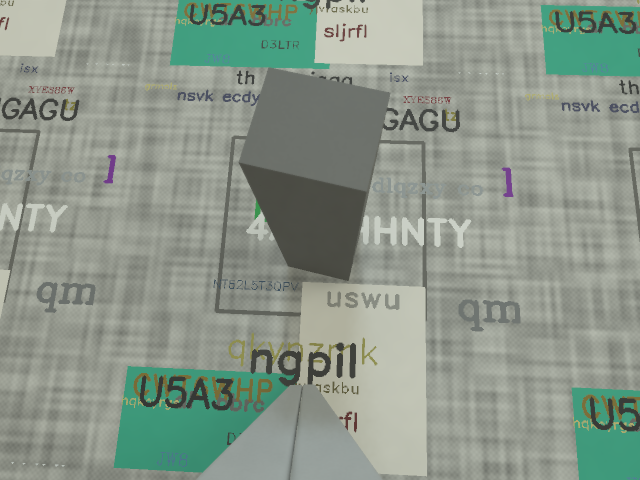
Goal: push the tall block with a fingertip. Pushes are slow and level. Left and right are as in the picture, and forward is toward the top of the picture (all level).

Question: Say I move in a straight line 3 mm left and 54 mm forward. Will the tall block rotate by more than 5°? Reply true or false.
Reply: true
